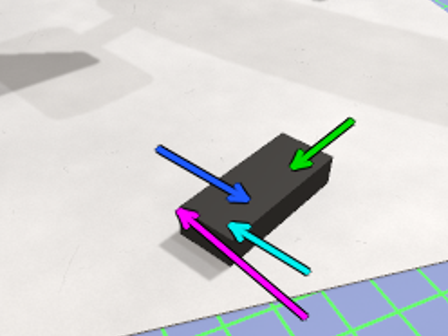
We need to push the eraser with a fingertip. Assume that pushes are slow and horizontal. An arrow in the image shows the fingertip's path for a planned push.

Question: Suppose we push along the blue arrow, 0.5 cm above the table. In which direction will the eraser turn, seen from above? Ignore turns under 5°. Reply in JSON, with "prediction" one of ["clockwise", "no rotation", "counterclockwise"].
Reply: {"prediction": "counterclockwise"}

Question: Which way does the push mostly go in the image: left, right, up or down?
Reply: right

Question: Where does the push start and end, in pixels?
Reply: From [159, 149] to [246, 199]
